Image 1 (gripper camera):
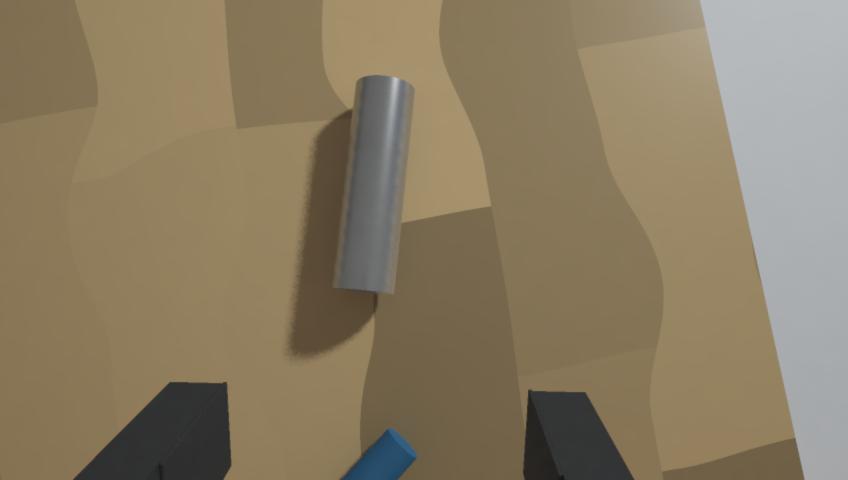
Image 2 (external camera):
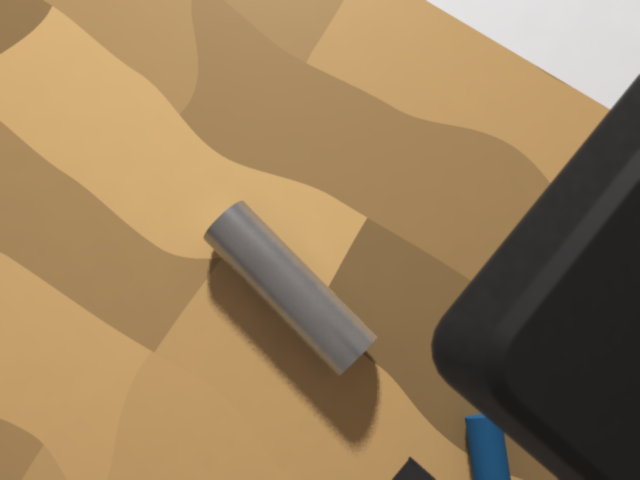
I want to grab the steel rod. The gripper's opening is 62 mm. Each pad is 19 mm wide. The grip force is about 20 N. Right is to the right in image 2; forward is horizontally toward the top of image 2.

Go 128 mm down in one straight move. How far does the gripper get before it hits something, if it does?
About 119 mm
